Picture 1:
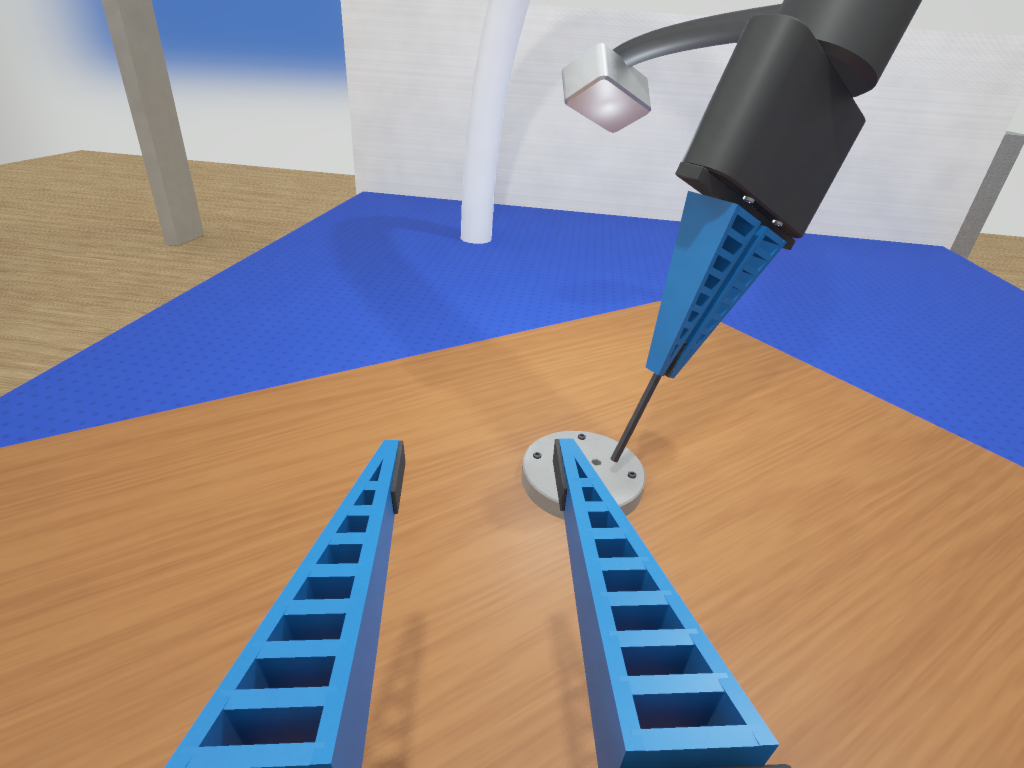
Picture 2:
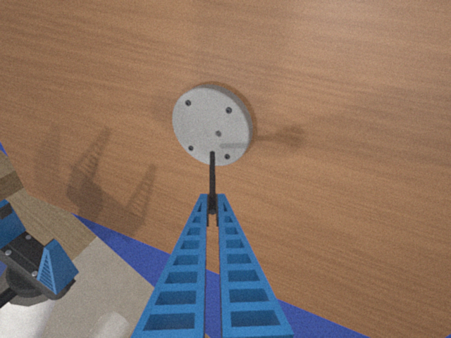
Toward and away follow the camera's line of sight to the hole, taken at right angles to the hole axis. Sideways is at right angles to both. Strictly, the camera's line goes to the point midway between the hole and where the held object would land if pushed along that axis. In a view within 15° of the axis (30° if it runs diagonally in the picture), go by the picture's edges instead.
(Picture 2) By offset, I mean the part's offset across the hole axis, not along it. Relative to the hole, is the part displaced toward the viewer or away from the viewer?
Away from the viewer

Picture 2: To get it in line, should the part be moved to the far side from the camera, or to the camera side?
To the camera side, 11.2 mm.

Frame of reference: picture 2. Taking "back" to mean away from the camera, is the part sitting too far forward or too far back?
too far back

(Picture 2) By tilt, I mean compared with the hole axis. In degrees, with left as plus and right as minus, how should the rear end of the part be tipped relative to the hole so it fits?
+20°

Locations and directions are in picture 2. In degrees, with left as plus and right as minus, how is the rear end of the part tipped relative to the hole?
-20°
